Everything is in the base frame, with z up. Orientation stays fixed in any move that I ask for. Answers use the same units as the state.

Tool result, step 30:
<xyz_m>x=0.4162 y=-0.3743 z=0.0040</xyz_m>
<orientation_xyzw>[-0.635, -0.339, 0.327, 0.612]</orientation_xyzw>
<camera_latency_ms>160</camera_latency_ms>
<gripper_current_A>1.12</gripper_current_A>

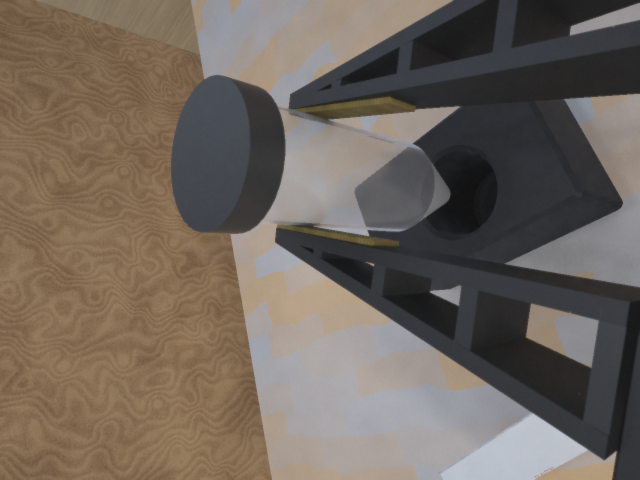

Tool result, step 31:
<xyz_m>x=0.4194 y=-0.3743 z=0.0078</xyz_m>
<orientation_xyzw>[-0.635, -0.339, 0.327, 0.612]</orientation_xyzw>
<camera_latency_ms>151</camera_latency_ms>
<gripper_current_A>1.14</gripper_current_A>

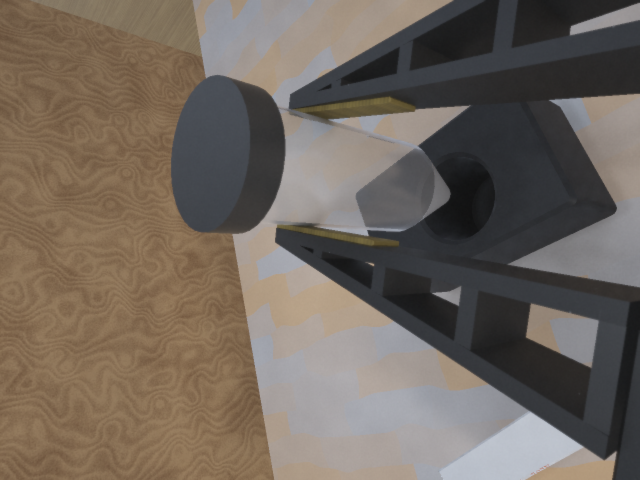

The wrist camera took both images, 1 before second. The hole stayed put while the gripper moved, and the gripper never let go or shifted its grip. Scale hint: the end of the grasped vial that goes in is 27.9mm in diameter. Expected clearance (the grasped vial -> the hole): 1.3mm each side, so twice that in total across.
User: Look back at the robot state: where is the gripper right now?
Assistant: x=0.4194 y=-0.3743 z=0.0078

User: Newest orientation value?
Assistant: [-0.635, -0.339, 0.327, 0.612]
